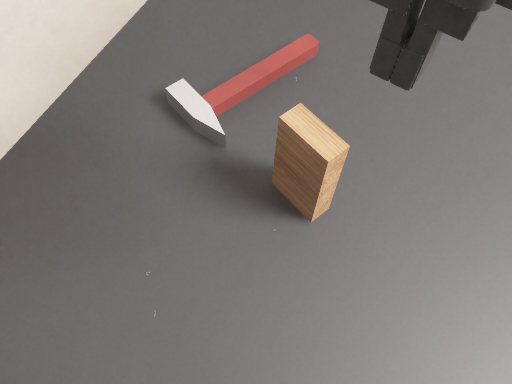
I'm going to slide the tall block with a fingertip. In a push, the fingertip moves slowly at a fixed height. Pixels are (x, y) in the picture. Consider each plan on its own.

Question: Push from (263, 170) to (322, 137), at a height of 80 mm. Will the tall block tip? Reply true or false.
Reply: true

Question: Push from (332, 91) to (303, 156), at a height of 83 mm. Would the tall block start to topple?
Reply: Yes
